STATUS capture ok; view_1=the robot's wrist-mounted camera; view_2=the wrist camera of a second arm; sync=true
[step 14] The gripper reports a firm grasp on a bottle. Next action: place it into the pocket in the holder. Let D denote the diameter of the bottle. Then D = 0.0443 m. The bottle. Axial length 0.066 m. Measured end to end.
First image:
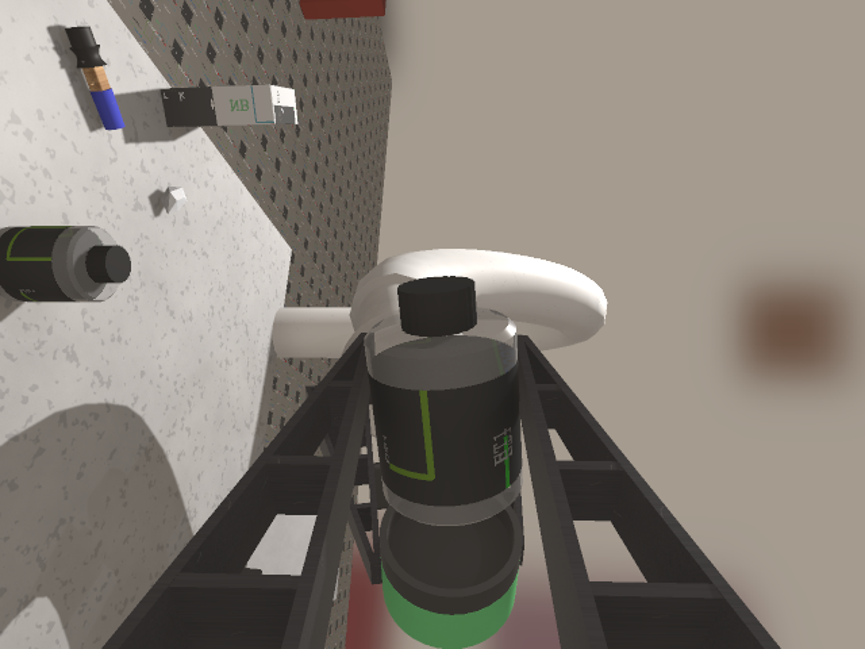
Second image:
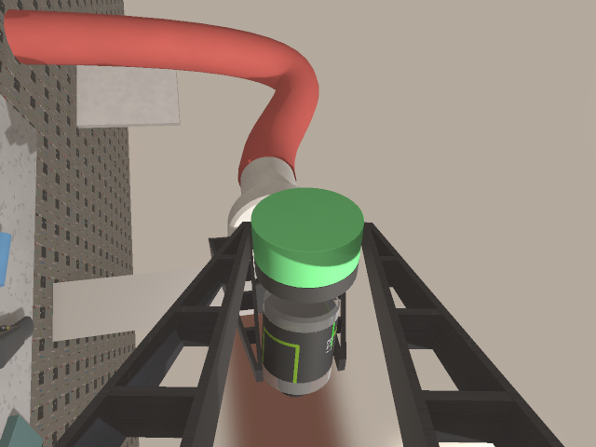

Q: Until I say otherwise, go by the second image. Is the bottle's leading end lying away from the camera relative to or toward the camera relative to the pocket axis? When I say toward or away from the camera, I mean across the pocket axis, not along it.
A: Away
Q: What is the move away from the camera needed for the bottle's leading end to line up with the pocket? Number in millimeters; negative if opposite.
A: -8.6
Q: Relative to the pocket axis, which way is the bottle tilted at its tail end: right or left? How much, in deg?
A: Left, 3°
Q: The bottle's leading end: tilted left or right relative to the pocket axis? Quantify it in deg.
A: Right, 3°
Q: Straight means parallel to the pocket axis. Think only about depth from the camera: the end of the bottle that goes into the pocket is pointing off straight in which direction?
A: Away from the camera
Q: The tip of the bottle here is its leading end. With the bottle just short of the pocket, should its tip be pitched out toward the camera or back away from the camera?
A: Out toward the camera
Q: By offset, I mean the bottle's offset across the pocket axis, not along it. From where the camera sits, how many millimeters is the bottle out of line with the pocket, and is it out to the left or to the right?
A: 1.8 mm, to the left
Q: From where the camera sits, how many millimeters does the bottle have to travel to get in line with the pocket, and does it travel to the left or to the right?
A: 1.8 mm, to the right
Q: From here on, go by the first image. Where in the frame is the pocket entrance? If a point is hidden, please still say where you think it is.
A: (450, 530)
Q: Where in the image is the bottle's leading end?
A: (453, 484)
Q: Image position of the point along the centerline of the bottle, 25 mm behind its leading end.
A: (446, 414)
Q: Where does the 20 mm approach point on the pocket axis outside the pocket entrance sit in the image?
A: (452, 491)
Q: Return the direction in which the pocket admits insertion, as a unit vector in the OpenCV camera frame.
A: [-0.01, 0.87, 0.50]
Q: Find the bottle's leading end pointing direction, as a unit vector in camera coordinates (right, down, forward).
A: [0.09, 0.95, 0.29]
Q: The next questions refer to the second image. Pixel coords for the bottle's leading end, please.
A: (301, 296)
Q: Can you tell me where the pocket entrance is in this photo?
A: (306, 264)
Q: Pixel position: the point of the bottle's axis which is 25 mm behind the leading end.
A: (298, 331)
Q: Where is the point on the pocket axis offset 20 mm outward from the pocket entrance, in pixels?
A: (305, 292)
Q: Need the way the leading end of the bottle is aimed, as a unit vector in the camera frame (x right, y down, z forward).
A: [0.07, -0.93, -0.37]
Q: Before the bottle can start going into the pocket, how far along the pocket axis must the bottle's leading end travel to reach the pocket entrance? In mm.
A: 32.3 mm
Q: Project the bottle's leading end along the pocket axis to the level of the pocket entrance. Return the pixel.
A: (302, 253)
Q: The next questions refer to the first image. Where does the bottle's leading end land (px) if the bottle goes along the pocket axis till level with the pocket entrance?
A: (450, 551)
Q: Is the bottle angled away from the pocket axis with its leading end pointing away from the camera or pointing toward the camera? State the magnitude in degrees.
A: Toward, 13°
